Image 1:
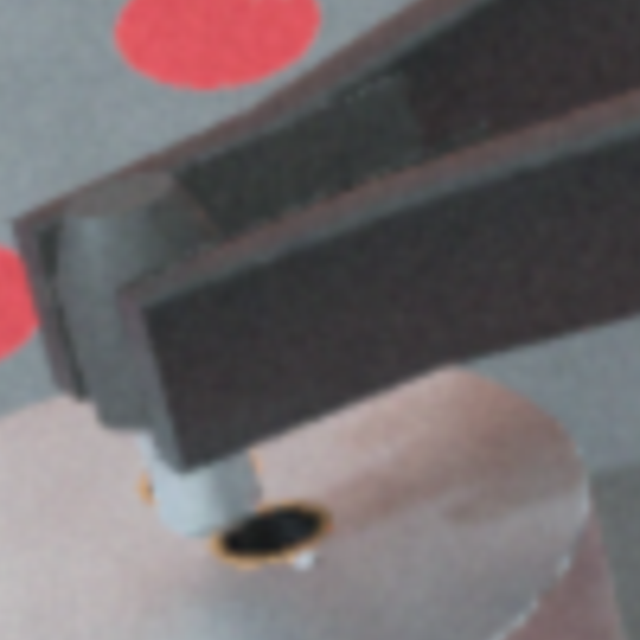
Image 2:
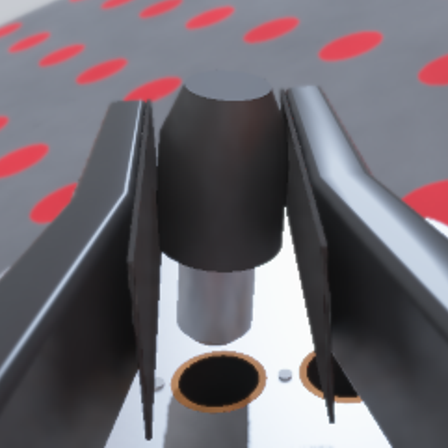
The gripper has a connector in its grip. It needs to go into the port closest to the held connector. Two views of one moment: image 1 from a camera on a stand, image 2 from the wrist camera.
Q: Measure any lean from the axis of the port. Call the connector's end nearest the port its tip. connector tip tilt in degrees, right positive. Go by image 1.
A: 2.1

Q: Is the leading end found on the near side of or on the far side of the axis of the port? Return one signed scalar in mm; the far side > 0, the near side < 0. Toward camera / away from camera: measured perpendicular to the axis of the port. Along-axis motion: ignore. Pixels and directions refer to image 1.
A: -2

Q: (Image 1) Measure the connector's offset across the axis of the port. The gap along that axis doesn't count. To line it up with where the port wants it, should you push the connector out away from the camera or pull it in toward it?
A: Push out

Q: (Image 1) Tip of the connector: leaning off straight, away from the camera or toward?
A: Toward

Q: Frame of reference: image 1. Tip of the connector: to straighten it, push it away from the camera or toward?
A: Away

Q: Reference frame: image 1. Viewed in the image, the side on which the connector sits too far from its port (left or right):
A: Left
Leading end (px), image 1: (216, 521)
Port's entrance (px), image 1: (271, 532)
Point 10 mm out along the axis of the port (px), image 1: (249, 446)
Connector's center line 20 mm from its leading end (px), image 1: (162, 340)
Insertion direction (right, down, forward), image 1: [0.21, 0.84, 0.49]
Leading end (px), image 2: (213, 330)
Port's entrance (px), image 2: (218, 380)
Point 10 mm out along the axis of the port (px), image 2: (213, 313)
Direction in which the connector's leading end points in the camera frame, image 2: [-0.06, 0.96, 0.26]
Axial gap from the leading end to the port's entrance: 4 mm
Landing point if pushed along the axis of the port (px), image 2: (215, 355)
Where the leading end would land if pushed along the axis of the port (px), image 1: (225, 555)
